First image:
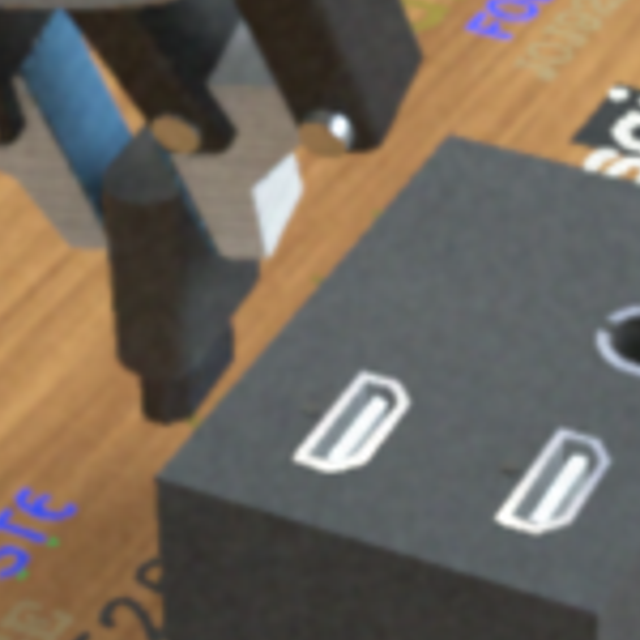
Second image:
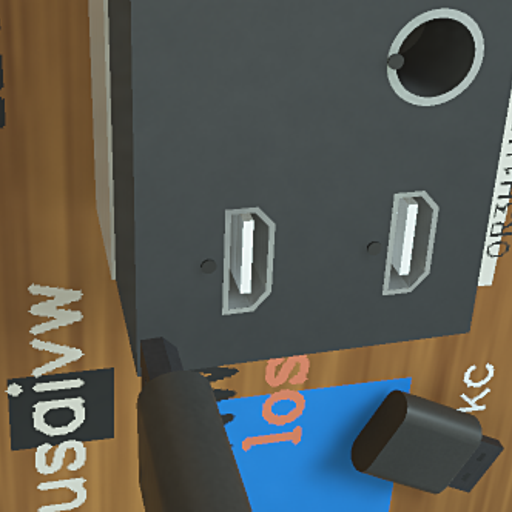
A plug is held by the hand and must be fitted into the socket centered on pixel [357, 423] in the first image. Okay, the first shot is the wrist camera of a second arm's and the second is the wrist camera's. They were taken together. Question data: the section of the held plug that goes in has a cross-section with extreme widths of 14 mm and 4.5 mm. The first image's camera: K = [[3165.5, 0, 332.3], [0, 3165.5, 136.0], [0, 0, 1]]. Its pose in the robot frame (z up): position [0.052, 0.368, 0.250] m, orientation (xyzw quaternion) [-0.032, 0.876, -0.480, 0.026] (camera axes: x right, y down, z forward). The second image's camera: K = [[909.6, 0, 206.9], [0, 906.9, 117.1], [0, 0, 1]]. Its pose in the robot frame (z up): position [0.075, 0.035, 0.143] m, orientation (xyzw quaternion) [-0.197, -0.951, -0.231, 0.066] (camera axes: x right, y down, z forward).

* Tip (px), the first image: [194, 385]
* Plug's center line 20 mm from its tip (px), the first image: [183, 231]
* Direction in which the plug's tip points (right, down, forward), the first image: [0.03, 0.80, 0.60]
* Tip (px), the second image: [158, 378]
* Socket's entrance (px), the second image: [248, 261]
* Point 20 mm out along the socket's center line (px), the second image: [294, 360]
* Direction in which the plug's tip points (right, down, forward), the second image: [-0.24, -0.48, 0.85]
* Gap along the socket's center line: 8 mm
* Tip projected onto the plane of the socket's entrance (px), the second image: [148, 338]
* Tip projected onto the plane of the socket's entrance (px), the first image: [197, 446]
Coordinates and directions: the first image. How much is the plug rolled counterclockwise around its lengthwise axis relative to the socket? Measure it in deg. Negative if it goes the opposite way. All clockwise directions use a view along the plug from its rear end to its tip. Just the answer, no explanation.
1.1
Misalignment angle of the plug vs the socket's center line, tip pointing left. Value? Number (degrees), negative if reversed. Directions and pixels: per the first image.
-0.8
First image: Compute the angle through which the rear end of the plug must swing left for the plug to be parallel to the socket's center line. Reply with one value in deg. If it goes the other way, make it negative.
-0.8
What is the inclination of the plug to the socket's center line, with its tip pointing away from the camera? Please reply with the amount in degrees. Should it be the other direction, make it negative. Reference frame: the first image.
4.3
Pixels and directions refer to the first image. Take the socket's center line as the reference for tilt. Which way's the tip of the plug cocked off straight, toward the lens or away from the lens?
Away
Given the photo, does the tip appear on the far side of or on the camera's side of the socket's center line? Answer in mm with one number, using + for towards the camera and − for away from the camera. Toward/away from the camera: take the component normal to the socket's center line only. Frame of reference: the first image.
3
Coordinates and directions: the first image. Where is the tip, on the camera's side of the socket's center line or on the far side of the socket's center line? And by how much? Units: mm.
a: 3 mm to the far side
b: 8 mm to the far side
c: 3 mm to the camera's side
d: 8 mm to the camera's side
c
